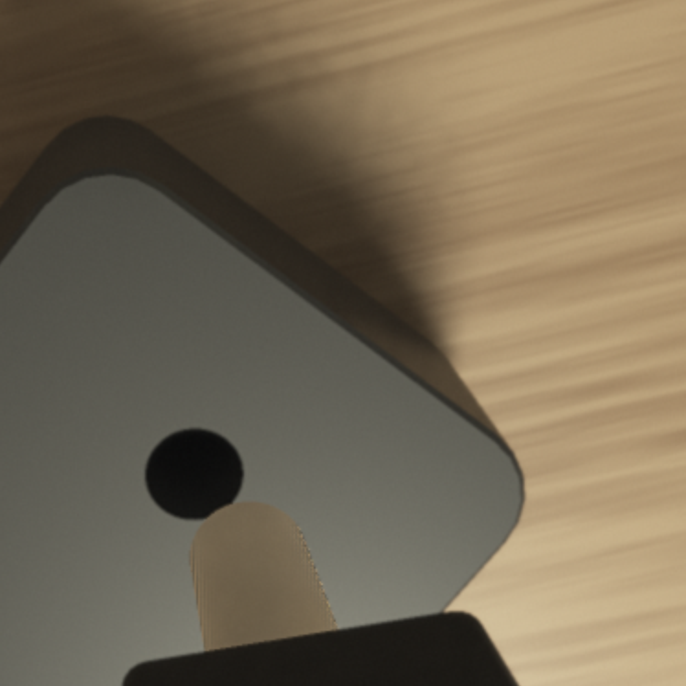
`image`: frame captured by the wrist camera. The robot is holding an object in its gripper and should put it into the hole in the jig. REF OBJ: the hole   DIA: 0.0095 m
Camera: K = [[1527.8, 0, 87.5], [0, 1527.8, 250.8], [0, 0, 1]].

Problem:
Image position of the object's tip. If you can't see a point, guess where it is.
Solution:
[247, 552]
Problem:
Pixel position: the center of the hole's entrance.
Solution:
[194, 474]
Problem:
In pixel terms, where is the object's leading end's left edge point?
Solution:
[195, 562]
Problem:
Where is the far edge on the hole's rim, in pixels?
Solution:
[203, 519]
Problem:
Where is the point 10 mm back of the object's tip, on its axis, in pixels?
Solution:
[262, 609]
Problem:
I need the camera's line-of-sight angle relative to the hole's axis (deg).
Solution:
23
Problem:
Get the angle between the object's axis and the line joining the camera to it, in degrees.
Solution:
22
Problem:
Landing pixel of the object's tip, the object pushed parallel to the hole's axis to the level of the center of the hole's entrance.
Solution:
[209, 384]
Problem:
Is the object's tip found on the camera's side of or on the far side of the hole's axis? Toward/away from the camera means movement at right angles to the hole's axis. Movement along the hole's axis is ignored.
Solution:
Camera's side
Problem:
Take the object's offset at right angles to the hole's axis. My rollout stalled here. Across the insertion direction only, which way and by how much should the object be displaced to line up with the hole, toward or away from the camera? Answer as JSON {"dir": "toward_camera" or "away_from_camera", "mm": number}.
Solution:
{"dir": "away_from_camera", "mm": 8.7}
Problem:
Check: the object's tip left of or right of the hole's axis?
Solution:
Right
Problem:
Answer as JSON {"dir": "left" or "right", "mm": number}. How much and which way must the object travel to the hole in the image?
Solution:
{"dir": "left", "mm": 3.0}
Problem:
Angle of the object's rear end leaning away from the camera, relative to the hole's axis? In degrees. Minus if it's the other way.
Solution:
-4
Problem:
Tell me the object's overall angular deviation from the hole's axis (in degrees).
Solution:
4
